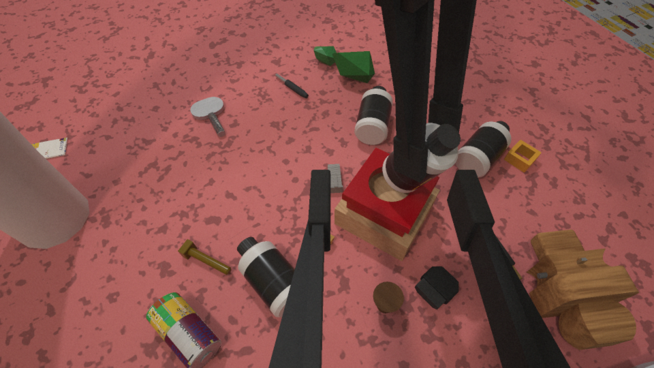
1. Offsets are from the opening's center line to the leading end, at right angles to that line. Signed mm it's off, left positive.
-6.3 mm
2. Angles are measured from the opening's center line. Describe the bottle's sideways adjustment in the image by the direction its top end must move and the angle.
Left, 20°
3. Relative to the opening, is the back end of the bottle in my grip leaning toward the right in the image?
Yes
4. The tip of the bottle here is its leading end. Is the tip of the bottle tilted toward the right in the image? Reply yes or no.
no
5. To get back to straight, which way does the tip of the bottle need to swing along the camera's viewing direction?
Toward the camera
